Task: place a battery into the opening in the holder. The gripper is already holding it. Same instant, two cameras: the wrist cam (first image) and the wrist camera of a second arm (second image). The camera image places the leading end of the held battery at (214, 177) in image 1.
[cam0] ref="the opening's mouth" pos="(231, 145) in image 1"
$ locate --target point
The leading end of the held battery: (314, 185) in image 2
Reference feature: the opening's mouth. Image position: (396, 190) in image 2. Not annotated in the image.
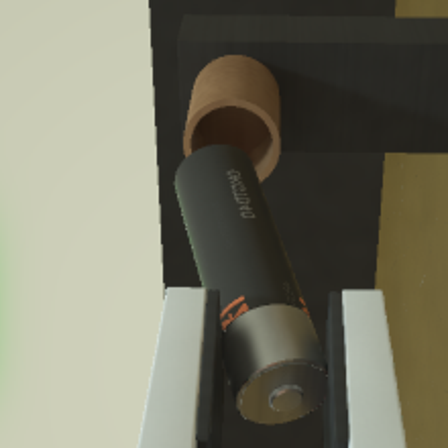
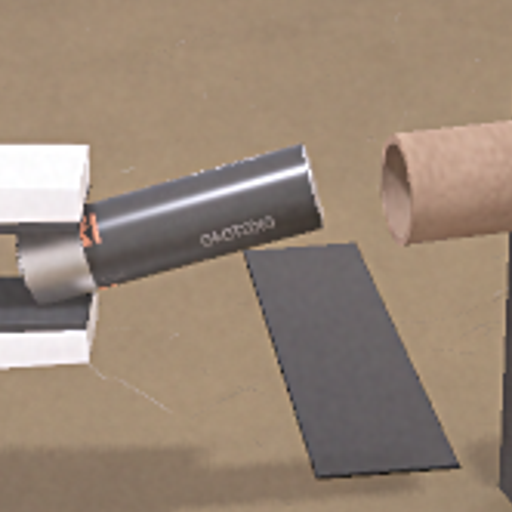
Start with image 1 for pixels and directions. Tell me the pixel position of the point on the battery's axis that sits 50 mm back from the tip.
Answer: (285, 394)
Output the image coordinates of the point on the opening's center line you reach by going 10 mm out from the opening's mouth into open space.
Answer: (229, 168)
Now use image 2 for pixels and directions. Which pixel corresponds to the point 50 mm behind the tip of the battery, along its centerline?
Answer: (27, 265)
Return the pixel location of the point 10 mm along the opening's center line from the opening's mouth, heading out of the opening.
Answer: (338, 197)
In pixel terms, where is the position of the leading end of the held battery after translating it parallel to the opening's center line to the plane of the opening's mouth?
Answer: (396, 175)
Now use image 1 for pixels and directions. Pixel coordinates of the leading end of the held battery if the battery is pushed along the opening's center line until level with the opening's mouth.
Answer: (218, 144)
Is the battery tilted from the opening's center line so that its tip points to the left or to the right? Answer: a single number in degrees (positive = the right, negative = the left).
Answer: -15
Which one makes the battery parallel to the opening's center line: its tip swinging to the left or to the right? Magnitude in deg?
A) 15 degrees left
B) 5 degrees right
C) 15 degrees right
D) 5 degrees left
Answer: C
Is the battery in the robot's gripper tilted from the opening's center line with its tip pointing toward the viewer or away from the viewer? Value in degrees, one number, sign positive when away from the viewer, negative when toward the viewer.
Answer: -12
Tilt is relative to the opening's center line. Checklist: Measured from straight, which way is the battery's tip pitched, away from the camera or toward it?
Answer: The tip is pitched 12° toward the camera.
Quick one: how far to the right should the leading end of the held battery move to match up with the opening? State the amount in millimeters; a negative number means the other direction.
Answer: 2.5
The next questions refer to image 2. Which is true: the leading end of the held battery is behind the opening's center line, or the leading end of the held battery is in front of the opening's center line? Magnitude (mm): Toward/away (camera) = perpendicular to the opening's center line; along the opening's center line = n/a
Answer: in front, 1.0 mm
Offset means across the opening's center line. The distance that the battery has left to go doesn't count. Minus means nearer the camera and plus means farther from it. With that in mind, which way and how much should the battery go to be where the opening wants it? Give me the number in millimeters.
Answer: +1.0 mm
